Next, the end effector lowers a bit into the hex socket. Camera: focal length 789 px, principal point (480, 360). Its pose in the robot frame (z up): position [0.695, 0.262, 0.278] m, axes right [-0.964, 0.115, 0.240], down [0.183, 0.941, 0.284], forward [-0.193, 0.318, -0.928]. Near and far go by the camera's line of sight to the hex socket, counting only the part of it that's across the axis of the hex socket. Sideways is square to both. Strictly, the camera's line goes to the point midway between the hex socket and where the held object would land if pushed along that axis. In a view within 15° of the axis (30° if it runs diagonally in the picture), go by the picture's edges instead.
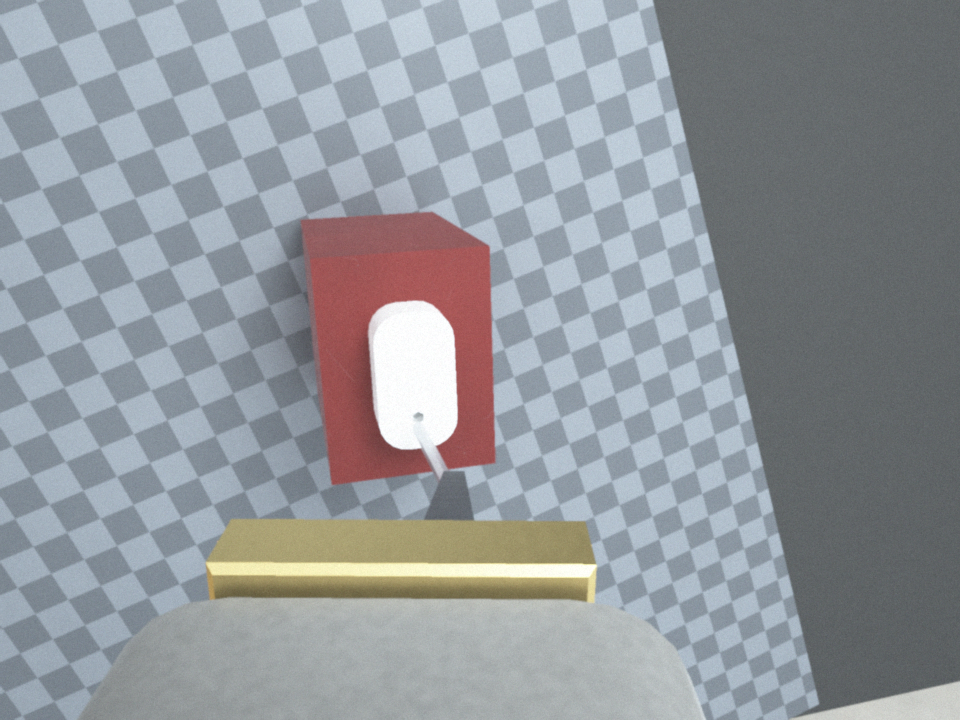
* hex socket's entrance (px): (418, 417)
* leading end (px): (418, 427)
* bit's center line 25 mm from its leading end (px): (436, 464)
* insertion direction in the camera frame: [-0.24, -0.28, 0.93]
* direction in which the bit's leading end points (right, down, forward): [-0.24, -0.24, 0.94]
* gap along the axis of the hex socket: 6 mm
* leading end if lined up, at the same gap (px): (422, 426)
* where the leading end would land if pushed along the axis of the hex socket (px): (414, 419)
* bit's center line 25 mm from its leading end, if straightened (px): (437, 469)
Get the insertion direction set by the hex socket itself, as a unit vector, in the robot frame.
[0.00, 0.00, -1.00]
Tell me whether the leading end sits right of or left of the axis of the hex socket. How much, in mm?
left, 1 mm
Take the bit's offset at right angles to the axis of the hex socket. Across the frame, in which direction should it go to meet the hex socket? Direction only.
right
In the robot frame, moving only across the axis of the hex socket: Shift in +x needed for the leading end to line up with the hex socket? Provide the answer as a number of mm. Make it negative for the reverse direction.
-1
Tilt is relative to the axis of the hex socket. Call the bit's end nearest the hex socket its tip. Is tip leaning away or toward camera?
away
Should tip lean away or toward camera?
toward
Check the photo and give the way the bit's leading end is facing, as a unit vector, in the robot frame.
[0.00, 0.05, -1.00]
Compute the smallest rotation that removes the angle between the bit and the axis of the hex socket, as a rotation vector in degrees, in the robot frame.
[-3, 0, 0]
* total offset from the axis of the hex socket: 1 mm
